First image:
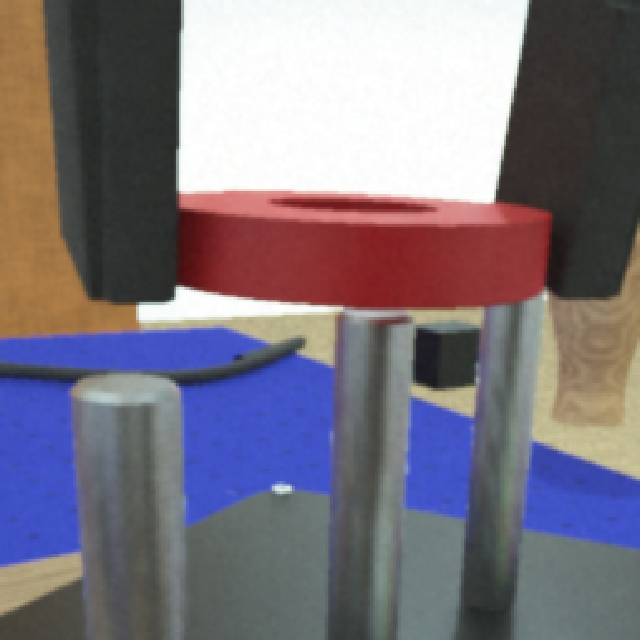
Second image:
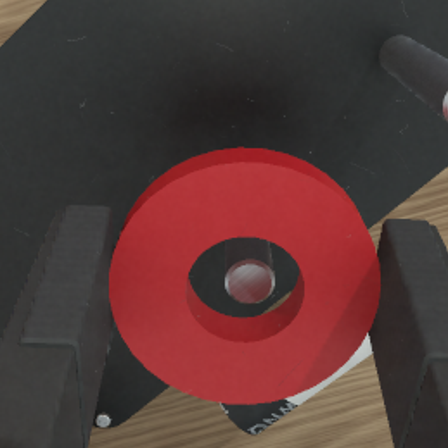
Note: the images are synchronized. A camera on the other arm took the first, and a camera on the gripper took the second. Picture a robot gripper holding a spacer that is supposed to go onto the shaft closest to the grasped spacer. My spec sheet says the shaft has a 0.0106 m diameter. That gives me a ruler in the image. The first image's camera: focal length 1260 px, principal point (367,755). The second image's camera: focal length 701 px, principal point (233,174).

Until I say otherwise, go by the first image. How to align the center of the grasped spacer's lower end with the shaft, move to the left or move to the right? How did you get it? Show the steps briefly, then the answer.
Leading end at (351,280), shaft at (375,312)
Gap along the axis ≈ 3.3 mm
Pushed straight on, it lands at (350,306)
Its miss has a component of 25.0 px to the left
Scale that way ≈ 7.5 px/mm
Offset = 25.0 / 7.5 = 3.3 mm
=> Right

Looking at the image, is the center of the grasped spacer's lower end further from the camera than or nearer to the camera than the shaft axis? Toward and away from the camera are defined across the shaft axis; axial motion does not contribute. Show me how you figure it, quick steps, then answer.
The first image: leading end at (351,280), shaft at (375,312)
The second image: leading end at (243,268), shaft at (250,283)
Let g be the gap along the axis, d the offset away from the first image's camera, and s the offset to the right in the first image
s ≈ -3.3 mm
In the first image it looks 3.8 mm out along the axis: 0.99 g + 0.14 d = 3.8
In the second image it looks -3.1 mm out along the axis: 0.47 g - 0.78 d + 0.41 s = -3.1
Solving: g = 3.2 mm, d = 4.2 mm
=> Further
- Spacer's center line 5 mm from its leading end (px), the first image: (352,240)
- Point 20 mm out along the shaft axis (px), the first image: (382,143)
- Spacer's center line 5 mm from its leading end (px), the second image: (244,280)
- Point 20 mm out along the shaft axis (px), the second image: (254,336)
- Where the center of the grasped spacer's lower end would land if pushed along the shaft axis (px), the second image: (243,261)
